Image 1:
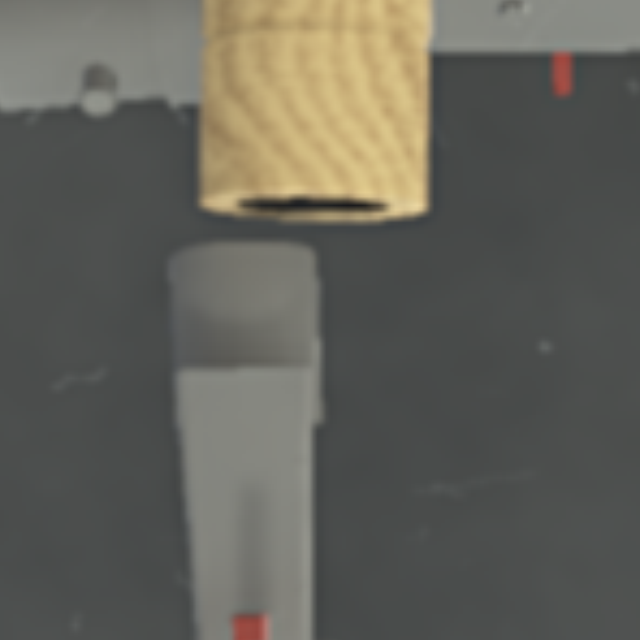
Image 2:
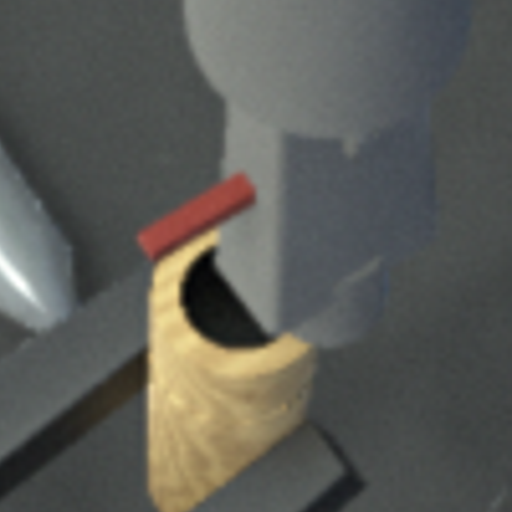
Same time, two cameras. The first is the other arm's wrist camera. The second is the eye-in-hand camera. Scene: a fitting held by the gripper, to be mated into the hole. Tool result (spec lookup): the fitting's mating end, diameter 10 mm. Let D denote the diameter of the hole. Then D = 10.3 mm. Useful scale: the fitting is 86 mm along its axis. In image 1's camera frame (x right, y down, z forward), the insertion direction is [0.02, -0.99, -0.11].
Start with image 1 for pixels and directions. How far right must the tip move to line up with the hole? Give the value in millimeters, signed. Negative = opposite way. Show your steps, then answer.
Tip at [242, 253], hole at [313, 205]
Gap along the axis ≈ 2.6 mm
Pushed straight in, it lands at [242, 213]
Its miss has a component of 70.3 px left
Scale that way ≈ 15.0 px/mm
Offset = 70.3 / 15.0 = 4.7 mm
Answer: 4.7

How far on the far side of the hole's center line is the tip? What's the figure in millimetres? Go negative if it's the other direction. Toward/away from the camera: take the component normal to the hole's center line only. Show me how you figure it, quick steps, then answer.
Image 1: tip at [242, 253], hole at [313, 205]
Image 2: tip at [327, 294], hole at [239, 295]
Let g be the gap along the axis, d the offset away from image 1's camera, and s the offset to the right in image 1
s ≈ -4.7 mm
In image 1 it looks 3.3 mm out along the axis: 0.99 g + 0.12 d = 3.3
In image 2 it looks 7.2 mm across the axis (right is positive): 0.78 d - 0.62 s = 7.2
Solving: g = 2.7 mm, d = 5.5 mm
Answer: 5.5

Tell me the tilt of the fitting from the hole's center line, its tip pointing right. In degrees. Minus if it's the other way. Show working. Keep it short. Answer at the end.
Tip at [242, 253]
20 mm back along its center line: [253, 546]
If it were straight, that would be at [239, 546]
The difference has a component of 14.7 px right
At about 14.51 px/mm, that's 14.7 / 14.51 = 1.0 mm
Its tail end leans asin(1.0 / 20) = 3° that way, so its tip points left
Answer: -3

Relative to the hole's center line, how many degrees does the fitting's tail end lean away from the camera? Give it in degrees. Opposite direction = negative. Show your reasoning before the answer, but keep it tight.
If it were straight, the fitting would be seen about 85° from end-on
It's seen about 81° from end-on
Its tail end leans 85 - 81 = 4° toward the camera, so its tip points away from the camera
Answer: -4
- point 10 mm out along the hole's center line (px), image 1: [310, 360]
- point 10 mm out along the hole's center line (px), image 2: [245, 240]
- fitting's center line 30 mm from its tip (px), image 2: [328, 105]
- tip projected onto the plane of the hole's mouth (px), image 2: [324, 308]
